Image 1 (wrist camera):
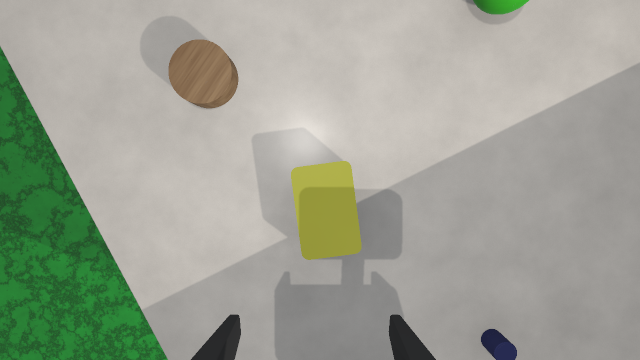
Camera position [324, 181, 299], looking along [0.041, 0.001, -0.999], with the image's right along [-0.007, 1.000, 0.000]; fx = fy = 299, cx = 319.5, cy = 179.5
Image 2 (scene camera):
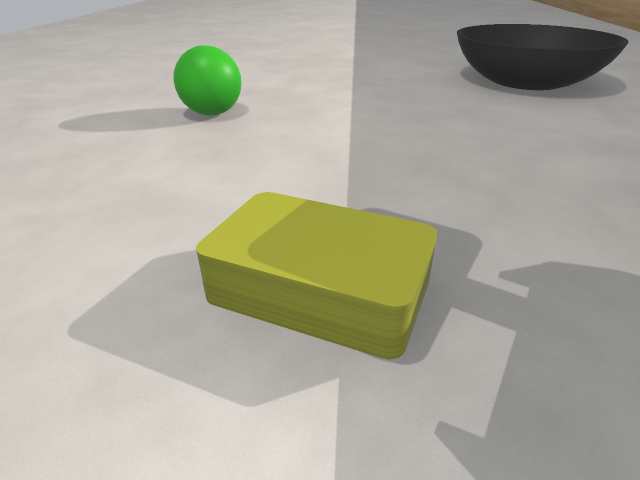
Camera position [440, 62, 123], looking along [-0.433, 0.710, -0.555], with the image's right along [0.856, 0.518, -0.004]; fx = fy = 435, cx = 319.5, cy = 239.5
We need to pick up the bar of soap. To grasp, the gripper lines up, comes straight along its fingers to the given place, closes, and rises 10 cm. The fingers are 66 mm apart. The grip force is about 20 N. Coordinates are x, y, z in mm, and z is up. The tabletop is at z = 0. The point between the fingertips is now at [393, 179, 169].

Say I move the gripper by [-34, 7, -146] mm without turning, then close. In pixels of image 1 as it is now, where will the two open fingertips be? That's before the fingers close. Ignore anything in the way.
[289, 206] and [360, 206]

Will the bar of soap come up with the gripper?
Yes.

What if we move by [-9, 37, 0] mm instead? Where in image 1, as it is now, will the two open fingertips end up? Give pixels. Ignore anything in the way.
[324, 303] and [473, 304]

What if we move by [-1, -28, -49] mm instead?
[216, 279] and [324, 279]

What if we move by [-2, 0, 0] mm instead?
[240, 320] and [389, 320]
